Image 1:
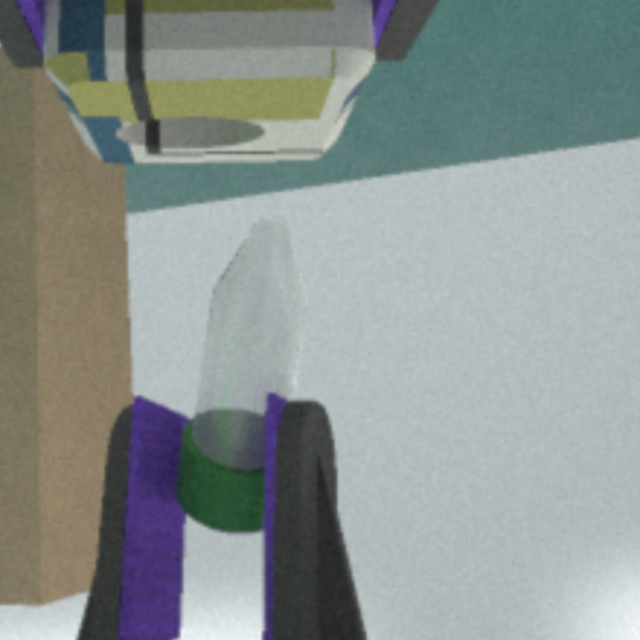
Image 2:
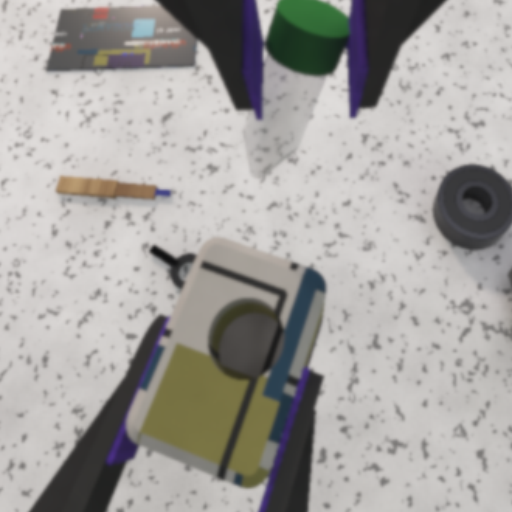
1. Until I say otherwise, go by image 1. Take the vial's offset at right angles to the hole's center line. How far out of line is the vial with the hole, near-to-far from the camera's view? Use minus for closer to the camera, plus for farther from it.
+38 mm
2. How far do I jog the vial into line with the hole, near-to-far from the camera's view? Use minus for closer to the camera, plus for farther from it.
-38 mm
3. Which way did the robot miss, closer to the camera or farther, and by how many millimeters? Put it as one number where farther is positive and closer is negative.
+38 mm
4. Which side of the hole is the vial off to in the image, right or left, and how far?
Right, 11 mm
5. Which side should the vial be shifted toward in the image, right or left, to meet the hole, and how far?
Left, 11 mm
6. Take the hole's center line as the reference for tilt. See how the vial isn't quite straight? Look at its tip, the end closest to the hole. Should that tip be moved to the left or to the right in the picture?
Left
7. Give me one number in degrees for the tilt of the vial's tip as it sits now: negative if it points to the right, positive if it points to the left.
-9.1°
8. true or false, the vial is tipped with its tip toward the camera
true
